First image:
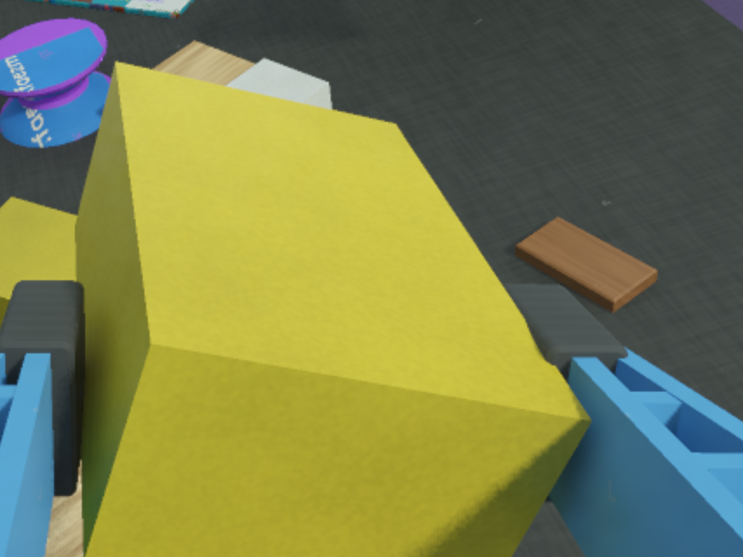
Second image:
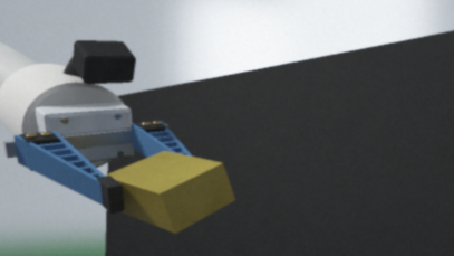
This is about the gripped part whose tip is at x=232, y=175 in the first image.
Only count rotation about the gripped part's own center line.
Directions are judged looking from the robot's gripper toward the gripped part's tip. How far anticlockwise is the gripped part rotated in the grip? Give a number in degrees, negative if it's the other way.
-14
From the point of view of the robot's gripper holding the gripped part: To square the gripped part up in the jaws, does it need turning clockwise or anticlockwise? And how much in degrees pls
Anticlockwise, 14 degrees
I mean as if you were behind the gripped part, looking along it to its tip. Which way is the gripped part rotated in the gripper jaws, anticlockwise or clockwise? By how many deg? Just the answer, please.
Clockwise, 14 degrees
